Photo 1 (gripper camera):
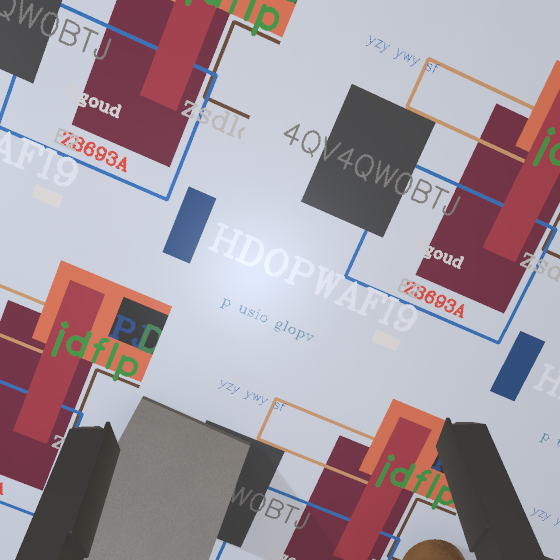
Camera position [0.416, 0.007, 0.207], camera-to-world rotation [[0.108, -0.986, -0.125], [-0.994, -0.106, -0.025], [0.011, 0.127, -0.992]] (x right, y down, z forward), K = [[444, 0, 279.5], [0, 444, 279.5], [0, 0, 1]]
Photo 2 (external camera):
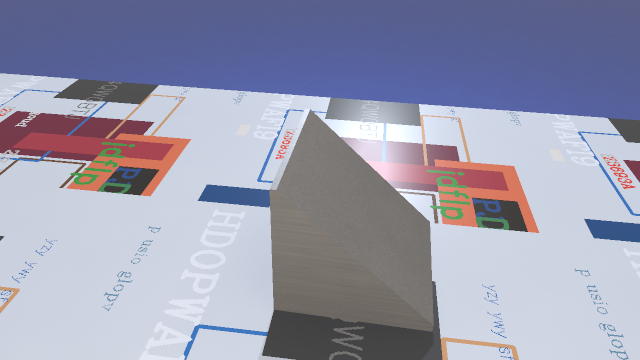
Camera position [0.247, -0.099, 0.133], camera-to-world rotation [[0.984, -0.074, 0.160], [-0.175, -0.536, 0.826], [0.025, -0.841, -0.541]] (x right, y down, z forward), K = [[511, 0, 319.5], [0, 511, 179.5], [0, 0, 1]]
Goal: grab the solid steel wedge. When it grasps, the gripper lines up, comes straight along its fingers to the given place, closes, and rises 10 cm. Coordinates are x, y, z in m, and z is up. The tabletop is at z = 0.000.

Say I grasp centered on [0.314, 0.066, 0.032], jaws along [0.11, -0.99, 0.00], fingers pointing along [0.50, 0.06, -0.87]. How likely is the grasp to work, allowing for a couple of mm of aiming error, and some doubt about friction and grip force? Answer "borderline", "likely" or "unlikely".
unlikely
